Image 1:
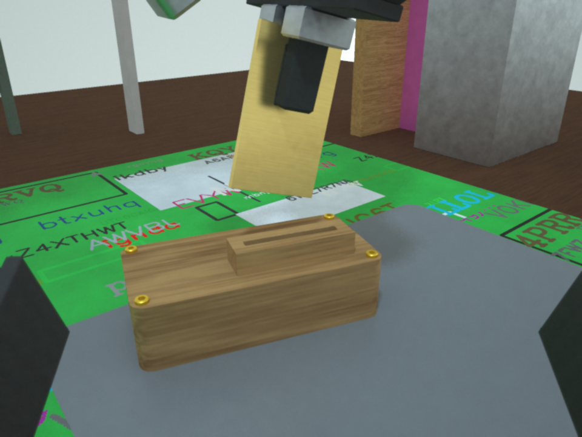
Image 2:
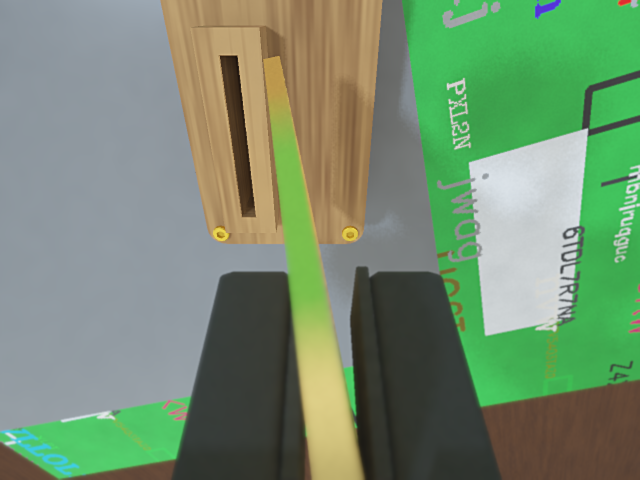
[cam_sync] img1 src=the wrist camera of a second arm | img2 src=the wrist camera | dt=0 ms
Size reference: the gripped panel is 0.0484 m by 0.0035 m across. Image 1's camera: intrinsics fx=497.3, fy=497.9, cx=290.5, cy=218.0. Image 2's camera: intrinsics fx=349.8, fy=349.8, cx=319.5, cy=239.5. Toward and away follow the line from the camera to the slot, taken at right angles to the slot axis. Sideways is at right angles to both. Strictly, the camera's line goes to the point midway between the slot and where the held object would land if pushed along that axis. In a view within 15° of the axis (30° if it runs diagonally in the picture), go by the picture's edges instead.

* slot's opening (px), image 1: (291,235)
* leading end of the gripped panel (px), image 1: (271,192)
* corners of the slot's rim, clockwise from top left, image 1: (242,241), (334,225), (338,229), (245,245)
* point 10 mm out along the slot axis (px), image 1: (291,217)
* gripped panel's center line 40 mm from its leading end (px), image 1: (286,115)
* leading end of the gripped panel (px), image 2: (293,152)
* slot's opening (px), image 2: (239,146)
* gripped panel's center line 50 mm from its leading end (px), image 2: (323,326)
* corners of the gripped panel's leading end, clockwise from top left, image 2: (263,58), (279,55), (312,215), (302,217)
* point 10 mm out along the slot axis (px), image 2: (233,158)
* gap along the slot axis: 17.0 mm
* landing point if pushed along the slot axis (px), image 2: (296,133)
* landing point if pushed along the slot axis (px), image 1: (272,222)
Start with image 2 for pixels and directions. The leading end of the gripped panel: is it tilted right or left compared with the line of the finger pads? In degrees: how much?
left, 9°
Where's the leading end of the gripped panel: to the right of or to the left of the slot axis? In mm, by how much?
right, 14.1 mm
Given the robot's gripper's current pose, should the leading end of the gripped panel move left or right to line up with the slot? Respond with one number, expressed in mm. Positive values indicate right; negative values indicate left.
-14.1
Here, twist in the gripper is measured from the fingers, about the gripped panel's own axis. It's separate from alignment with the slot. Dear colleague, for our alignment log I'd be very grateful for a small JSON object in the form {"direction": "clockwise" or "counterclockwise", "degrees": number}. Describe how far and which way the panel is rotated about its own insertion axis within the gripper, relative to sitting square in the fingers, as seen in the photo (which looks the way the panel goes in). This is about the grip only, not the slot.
{"direction": "counterclockwise", "degrees": 7}
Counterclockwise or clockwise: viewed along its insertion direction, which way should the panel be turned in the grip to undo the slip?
It should be turned clockwise in the grip.
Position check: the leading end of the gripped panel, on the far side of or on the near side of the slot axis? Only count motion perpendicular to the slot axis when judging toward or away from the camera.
near side
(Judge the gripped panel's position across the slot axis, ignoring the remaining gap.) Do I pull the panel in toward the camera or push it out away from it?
Push it out away from the camera, 11.3 mm.
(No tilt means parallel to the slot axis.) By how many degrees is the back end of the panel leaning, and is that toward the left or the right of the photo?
15°, toward the right.
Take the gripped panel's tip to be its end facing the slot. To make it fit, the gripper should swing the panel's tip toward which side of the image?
Right
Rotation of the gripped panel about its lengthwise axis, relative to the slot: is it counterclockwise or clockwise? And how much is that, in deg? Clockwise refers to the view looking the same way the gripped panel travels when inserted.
counterclockwise, 9°
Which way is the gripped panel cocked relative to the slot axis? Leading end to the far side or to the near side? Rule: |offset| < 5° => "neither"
near side
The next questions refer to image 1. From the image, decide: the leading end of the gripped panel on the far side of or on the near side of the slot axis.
far side
